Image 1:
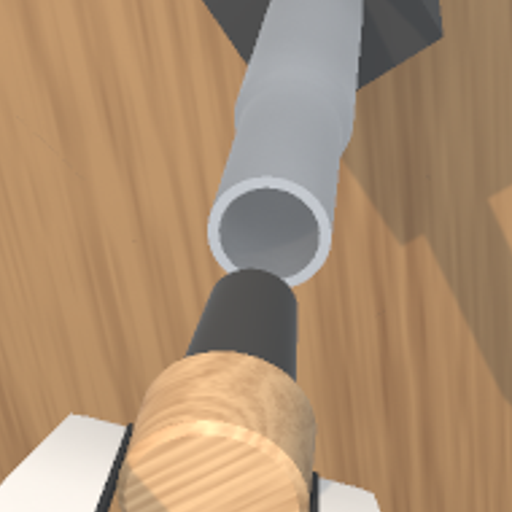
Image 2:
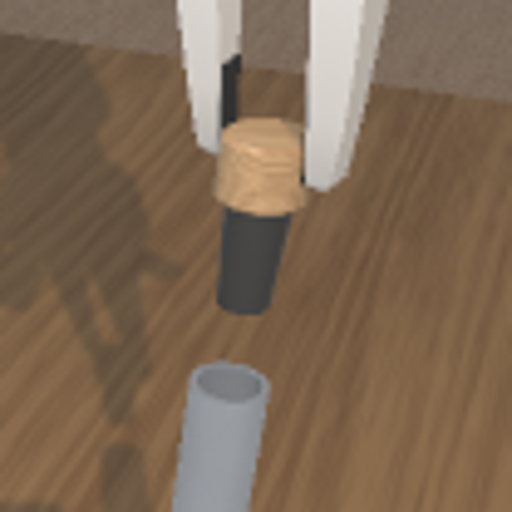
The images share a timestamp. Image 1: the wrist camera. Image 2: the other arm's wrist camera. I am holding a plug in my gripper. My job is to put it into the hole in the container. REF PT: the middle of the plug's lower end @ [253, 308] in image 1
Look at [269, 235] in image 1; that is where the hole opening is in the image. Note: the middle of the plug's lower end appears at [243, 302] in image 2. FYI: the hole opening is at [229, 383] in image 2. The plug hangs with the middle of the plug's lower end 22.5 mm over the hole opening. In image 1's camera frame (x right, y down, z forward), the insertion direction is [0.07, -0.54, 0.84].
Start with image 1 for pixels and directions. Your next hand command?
It's lined up and straight, so guide it straight in.

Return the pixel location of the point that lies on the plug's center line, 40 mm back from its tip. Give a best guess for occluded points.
[213, 494]

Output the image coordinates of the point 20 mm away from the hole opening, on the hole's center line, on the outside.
[255, 298]

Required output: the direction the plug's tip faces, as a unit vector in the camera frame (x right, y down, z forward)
[0.07, -0.54, 0.84]

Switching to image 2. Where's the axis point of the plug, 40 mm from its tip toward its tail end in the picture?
[268, 141]

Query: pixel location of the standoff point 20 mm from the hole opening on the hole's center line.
[240, 312]

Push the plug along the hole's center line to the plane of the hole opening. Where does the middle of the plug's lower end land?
[230, 382]

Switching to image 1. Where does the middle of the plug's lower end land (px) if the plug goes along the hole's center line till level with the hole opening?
[268, 236]
